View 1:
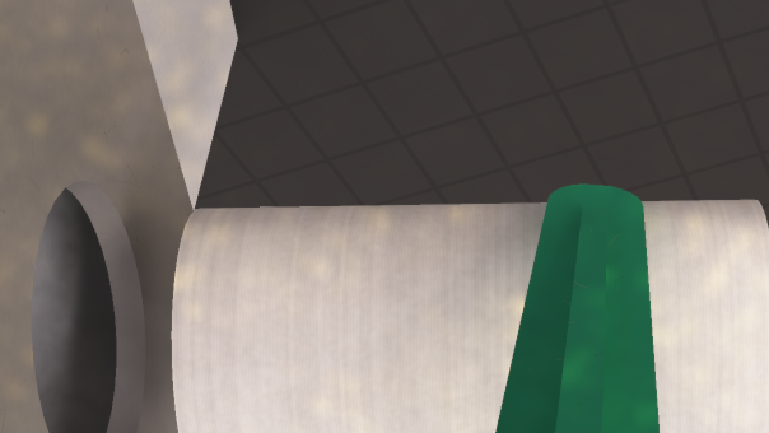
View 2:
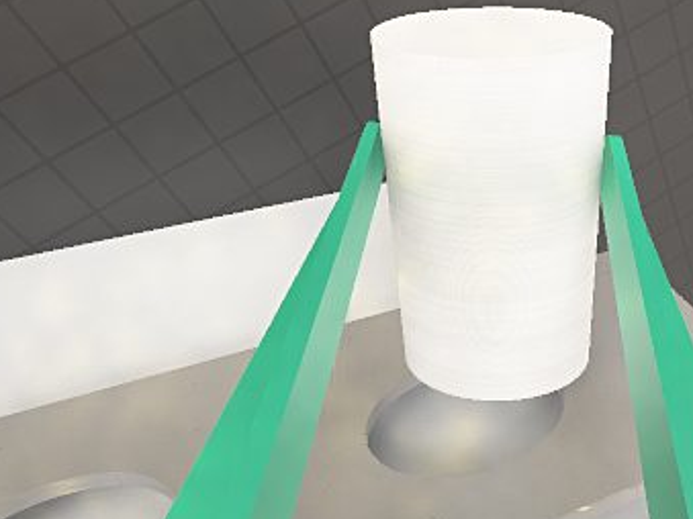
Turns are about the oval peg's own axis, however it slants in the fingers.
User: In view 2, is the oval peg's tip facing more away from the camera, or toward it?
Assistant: away
